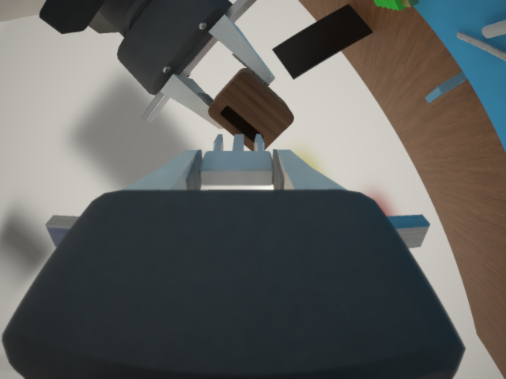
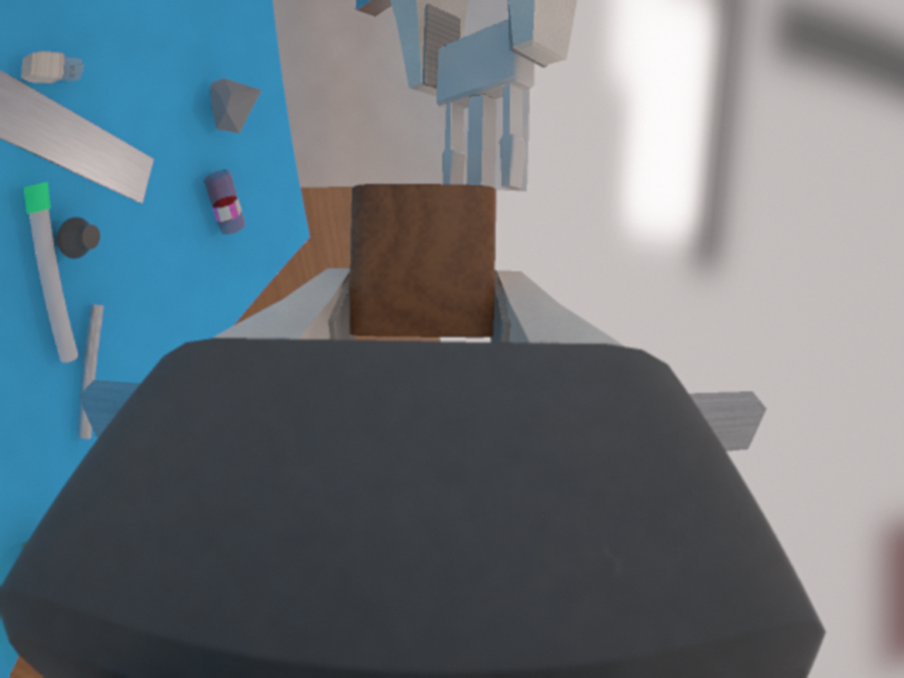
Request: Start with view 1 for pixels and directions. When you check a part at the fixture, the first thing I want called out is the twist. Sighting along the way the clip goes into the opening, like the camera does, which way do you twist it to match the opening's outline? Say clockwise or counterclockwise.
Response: clockwise
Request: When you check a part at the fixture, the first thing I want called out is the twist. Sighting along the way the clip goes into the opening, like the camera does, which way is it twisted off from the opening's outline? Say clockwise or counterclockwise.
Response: counterclockwise
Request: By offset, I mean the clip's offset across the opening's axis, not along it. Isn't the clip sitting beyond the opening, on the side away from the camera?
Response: Yes
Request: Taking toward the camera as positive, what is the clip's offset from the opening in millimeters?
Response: -6.3 mm
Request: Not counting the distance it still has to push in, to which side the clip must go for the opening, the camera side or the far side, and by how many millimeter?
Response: To the camera side, 6.3 mm.
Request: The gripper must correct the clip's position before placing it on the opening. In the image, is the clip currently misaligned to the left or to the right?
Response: To the left
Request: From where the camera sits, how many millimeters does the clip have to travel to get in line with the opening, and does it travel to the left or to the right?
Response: 1.1 mm, to the right
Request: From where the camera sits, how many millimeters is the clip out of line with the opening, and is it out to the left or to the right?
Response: 1.1 mm, to the left
